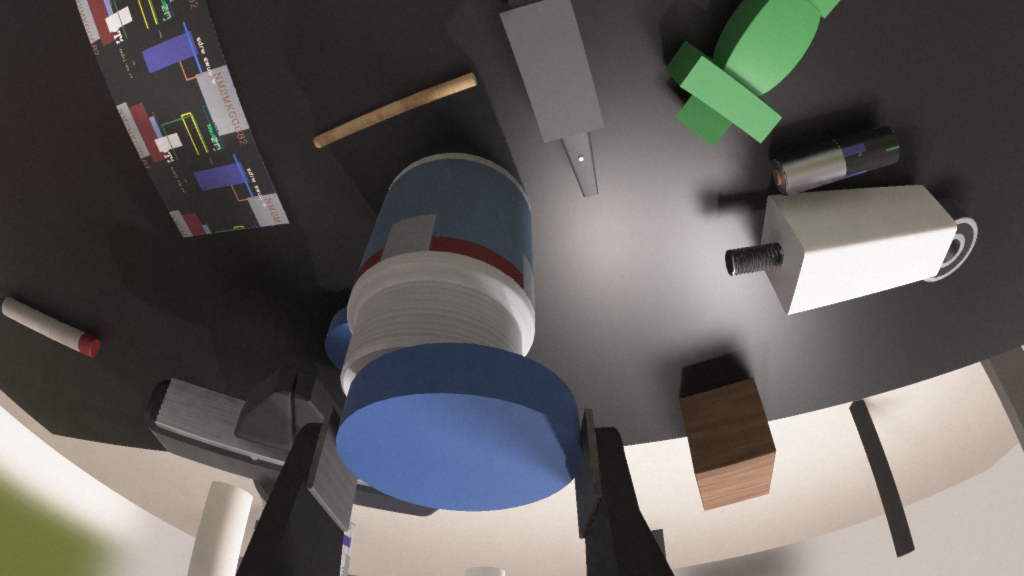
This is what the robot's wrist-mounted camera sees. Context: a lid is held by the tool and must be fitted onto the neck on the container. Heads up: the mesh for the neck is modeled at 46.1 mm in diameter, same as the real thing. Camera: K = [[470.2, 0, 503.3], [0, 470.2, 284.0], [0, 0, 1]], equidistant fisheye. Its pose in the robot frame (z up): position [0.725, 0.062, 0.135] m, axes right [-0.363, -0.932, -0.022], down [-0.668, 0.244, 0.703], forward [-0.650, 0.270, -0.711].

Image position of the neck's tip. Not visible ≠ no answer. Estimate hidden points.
[429, 400]
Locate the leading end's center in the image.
[461, 419]
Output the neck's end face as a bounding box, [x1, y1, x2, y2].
[343, 346, 518, 439]
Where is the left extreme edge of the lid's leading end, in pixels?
[348, 404]
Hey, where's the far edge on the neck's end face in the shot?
[427, 438]
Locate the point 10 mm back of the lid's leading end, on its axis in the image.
[458, 459]
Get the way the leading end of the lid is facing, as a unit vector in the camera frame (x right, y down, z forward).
[0.01, -0.65, 0.76]
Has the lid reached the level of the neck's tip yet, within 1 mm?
No
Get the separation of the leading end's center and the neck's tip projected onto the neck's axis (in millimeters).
11 mm
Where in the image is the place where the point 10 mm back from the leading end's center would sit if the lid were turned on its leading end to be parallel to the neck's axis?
[458, 461]
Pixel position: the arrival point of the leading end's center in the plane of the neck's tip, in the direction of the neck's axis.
[465, 377]
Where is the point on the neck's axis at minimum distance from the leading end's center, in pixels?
[424, 439]
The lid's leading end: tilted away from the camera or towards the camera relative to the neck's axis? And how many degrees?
Away, 5°
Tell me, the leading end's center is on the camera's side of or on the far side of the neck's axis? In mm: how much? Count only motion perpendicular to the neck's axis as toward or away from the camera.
Camera's side, 12 mm
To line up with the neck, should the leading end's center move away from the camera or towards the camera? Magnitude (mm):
Away, 12 mm
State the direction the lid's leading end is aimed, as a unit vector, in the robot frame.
[-0.07, 0.04, -1.00]
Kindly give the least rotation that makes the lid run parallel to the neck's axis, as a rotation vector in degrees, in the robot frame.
[-2, -4, 0]
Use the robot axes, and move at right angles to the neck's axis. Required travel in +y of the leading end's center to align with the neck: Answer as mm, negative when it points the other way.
13
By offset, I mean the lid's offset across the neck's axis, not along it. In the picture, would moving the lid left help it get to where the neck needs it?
Yes
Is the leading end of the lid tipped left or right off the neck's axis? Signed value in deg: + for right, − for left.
0
